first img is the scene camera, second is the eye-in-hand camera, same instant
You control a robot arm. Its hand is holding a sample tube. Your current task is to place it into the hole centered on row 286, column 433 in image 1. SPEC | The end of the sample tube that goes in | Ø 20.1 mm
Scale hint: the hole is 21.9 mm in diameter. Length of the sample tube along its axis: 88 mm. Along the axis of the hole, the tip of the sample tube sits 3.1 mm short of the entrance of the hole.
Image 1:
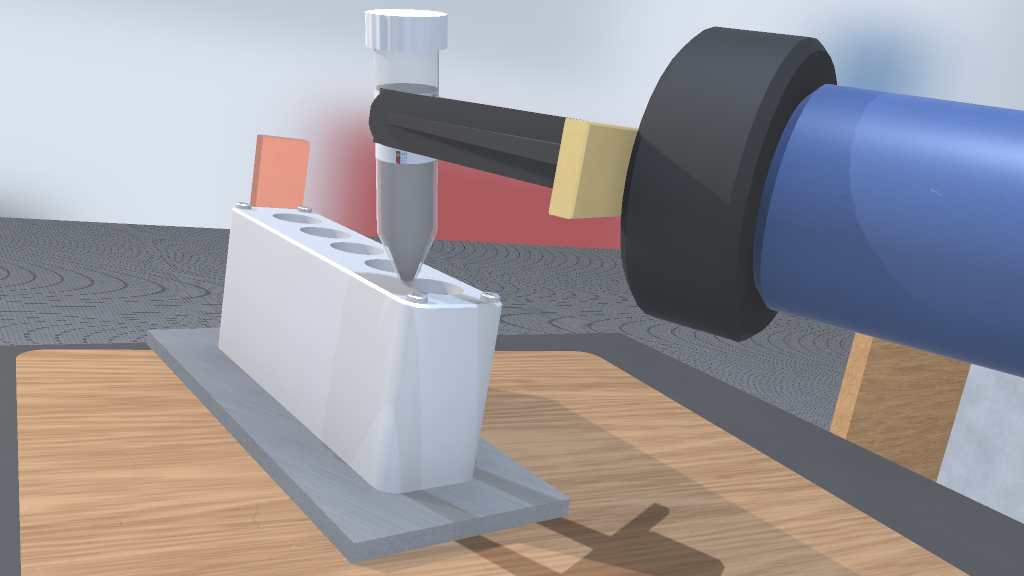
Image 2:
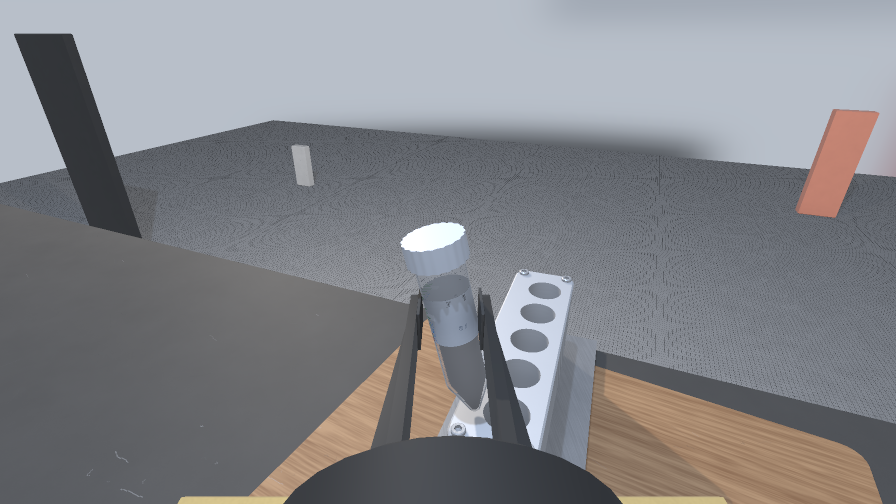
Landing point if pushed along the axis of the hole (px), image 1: x=406, y=289
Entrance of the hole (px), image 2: x=506, y=413
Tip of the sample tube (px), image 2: x=474, y=407
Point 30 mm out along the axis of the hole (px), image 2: x=510, y=362
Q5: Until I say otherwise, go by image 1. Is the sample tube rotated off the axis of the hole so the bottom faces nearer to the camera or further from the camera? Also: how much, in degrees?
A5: 9° further
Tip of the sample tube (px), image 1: x=407, y=281
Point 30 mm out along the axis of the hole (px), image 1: x=446, y=204
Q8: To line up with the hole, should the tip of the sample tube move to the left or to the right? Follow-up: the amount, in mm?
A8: 9.4 mm right
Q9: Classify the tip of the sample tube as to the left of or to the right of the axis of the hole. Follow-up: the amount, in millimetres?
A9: 9.4 mm left
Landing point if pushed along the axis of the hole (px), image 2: x=474, y=412
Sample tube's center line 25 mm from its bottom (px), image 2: x=464, y=365
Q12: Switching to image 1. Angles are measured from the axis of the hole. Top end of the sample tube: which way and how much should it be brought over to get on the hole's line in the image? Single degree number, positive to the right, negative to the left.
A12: 8°
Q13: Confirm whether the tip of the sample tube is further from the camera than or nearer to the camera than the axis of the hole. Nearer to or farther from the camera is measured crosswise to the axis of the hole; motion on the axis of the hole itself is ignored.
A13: Nearer
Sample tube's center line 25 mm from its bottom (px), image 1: x=407, y=211
